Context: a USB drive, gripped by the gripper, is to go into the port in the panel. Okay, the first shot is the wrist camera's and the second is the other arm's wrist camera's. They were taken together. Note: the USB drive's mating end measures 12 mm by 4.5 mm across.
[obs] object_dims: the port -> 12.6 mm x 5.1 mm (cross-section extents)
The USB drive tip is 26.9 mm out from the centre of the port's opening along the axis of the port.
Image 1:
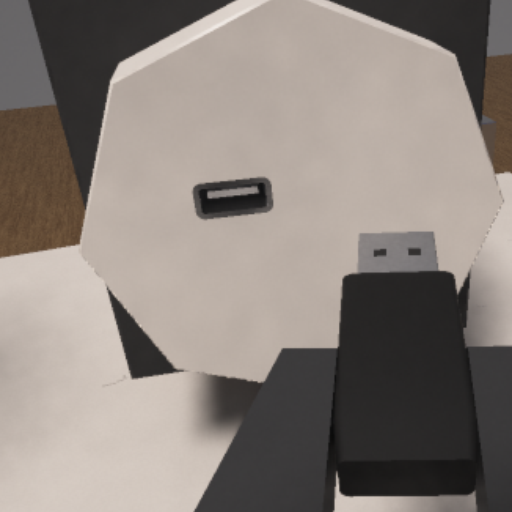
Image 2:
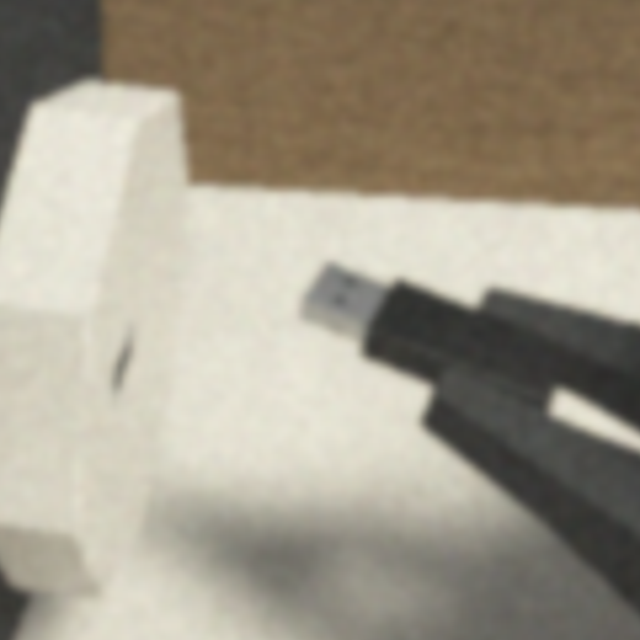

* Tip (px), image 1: (396, 243)
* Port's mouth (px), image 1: (233, 198)
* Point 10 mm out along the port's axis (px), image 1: (236, 219)
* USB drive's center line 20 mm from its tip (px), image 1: (400, 326)
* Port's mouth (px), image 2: (122, 361)
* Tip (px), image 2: (311, 288)
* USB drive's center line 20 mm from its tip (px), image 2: (421, 333)
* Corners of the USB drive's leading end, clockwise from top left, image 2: (327, 258), (321, 278), (296, 318), (301, 298)
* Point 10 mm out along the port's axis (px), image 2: (185, 370)
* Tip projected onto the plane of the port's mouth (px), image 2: (155, 267)
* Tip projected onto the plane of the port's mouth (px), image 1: (359, 182)
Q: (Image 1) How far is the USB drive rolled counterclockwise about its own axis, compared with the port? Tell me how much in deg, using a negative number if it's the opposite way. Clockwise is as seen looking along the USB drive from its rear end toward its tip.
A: 2
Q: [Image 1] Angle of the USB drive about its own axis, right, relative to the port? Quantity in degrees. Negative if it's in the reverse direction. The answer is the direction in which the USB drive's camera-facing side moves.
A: -2
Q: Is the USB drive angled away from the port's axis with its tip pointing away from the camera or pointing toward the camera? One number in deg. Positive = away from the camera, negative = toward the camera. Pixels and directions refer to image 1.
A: -4
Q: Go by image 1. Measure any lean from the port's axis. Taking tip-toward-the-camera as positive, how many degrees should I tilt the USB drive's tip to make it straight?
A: -4 degrees
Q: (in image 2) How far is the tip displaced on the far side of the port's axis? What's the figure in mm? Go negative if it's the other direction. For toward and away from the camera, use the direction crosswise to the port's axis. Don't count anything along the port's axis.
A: 18.9
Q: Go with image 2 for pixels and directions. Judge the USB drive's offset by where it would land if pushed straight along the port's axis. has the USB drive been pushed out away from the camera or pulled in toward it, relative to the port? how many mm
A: pushed out away from the camera, 18.9 mm
